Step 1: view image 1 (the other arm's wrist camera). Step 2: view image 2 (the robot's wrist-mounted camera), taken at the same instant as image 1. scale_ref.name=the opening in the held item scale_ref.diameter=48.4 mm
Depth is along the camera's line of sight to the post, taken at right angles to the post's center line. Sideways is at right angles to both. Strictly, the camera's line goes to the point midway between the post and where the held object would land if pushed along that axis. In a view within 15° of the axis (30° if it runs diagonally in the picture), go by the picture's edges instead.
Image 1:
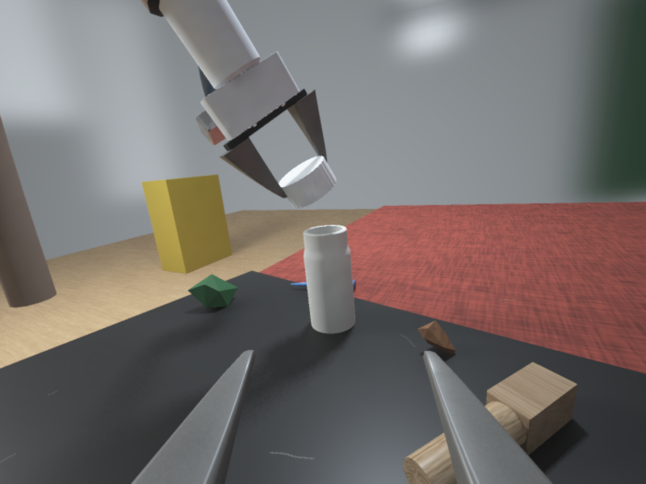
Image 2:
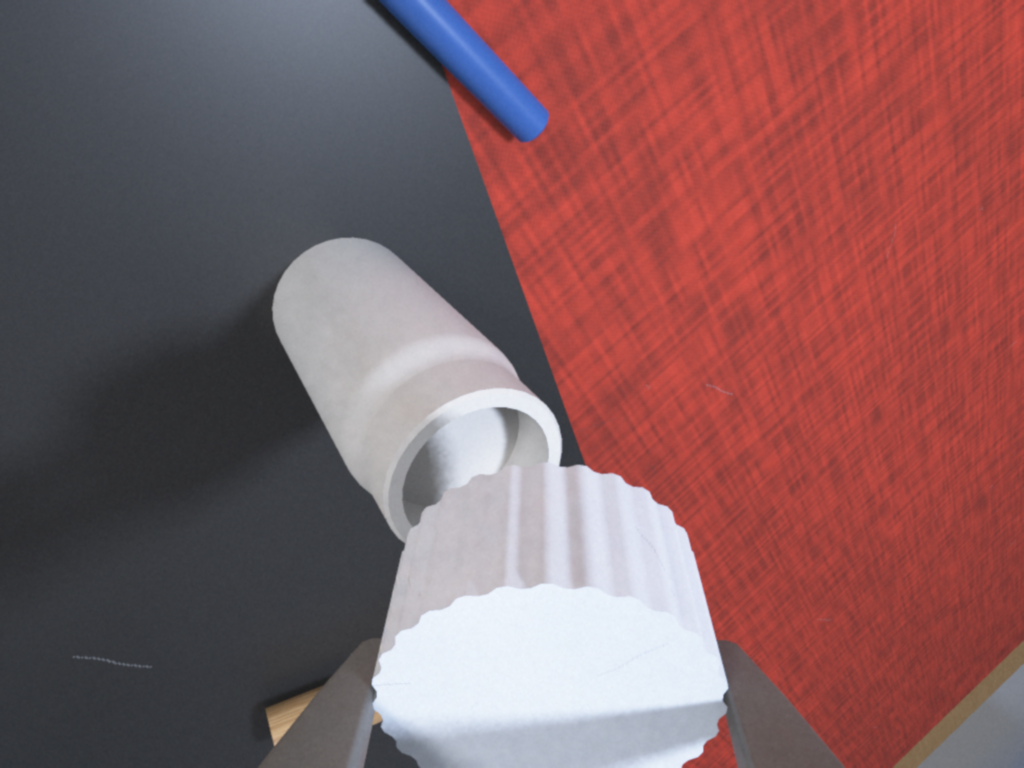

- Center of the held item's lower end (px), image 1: [313, 192]
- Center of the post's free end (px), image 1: [324, 229]
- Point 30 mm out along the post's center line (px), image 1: [322, 201]
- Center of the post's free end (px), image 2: [479, 477]
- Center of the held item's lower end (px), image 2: [546, 578]
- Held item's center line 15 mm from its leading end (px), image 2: [547, 647]
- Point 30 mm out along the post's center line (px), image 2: [542, 560]
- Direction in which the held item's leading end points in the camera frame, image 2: [0.03, -0.53, 0.85]
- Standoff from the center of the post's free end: 39.9 mm
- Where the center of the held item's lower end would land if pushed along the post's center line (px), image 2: [458, 462]
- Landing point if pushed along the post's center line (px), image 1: [317, 229]

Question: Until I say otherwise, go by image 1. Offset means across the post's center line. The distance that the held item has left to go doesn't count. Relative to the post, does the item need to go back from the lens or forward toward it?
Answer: Forward toward the lens, 3.3 mm.

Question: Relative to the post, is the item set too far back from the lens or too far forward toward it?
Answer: Too far back from the lens, 3.3 mm.

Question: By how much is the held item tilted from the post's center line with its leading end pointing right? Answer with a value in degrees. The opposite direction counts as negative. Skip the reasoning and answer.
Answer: 26

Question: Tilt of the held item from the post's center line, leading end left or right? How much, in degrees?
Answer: 26° right

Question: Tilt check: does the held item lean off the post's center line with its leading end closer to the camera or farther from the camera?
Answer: Farther

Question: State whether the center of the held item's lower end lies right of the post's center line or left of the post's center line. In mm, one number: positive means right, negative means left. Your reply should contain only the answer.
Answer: -7.6
